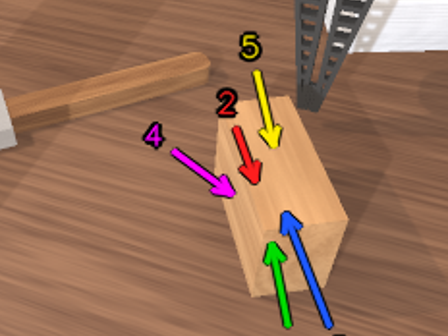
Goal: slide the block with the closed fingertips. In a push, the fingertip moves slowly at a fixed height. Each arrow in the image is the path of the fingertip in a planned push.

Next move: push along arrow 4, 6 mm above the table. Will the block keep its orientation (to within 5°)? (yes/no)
no
